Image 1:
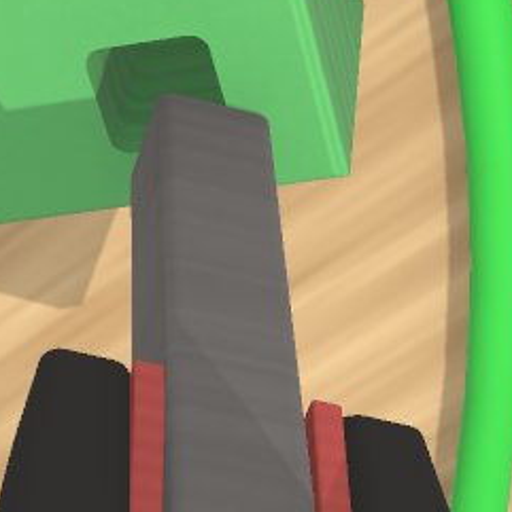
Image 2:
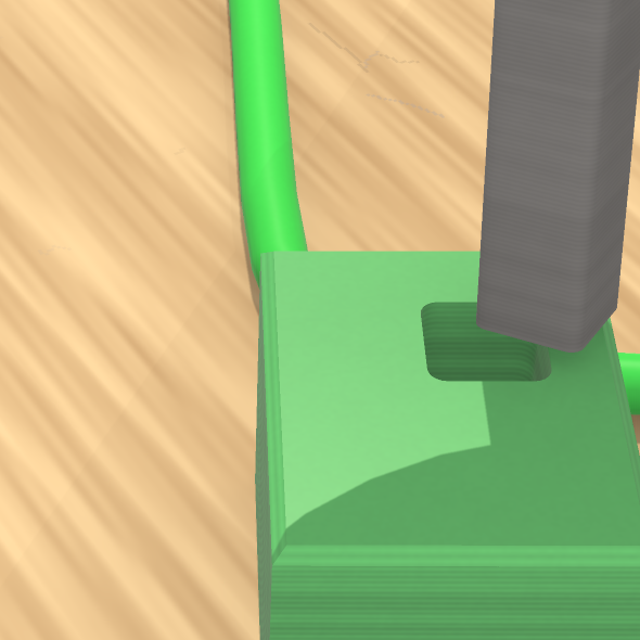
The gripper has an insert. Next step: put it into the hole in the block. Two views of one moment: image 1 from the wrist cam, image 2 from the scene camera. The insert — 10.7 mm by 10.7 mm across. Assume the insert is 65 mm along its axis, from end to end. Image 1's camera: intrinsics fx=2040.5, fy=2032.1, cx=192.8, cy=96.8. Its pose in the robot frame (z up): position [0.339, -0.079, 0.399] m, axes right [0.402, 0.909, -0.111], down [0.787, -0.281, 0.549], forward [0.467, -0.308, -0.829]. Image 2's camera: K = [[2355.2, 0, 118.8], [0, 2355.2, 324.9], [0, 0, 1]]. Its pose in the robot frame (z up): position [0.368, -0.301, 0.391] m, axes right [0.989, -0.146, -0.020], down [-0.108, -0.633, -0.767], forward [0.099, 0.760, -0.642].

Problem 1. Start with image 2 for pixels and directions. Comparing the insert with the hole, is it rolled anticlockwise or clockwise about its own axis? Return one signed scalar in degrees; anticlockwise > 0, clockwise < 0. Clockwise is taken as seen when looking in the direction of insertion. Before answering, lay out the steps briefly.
Across its tip, its midline runs from (494, 300) to (600, 328)
Matched to the hole, that would run from (489, 315) to (603, 313)
So it's rolled about 30° clockwise
=> -30

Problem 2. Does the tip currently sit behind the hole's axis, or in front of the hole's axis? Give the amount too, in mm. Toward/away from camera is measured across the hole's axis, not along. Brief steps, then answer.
Image 2: tip at (546, 314), hole at (485, 340)
Image 1: tip at (199, 152), hole at (158, 95)
Let g be the gap along the axis, d the offset away from image 2's camera, and s the offset to the right in image 2
s ≈ 5.4 mm
In image 2 it looks 3.1 mm out along the axis: 0.77 g + 0.64 d - 0.01 s = 3.1
In image 1 it looks 4.8 mm across the axis (right is positive): 0.96 d + 0.26 s = 4.8
Solving: g = 1.2 mm, d = 3.5 mm
=> Behind, 3.5 mm

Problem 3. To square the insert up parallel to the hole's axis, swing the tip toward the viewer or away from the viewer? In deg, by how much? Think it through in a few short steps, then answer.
Tip at (546, 314)
20 mm back along its center line: (561, 124)
If it were straight, that would be at (568, 141)
The difference has a component of 18.4 px away from the viewer
At about 6.42 px/mm, that's 18.4 / 6.42 = 2.9 mm
Its rear end leans asin(2.9 / 20) = 8° that way, so its tip points toward the viewer
=> Away, 8°

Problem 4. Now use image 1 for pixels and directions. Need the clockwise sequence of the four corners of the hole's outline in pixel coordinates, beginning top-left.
(80, 52), (205, 32), (235, 138), (114, 155)

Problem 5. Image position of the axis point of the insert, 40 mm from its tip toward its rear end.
(217, 439)

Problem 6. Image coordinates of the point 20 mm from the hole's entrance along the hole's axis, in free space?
(128, 228)

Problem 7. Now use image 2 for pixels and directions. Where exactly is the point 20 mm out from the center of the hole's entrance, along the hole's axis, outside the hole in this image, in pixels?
(503, 168)

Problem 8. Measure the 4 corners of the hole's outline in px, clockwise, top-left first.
(419, 302), (539, 302), (553, 381), (428, 381)

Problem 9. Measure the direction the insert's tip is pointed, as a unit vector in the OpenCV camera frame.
[0.03, 0.85, 0.52]

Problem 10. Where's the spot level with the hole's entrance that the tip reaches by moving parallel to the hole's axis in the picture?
(545, 324)

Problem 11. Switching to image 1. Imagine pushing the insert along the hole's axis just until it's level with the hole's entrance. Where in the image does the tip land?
(201, 144)
